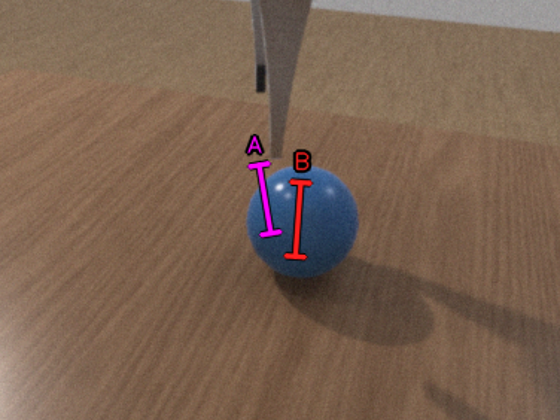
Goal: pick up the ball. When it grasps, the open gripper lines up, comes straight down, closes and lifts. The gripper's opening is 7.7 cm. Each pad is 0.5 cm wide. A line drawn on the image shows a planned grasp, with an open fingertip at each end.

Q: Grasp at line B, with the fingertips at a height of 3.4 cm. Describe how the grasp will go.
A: It's held firmly, and lifts cleanly.
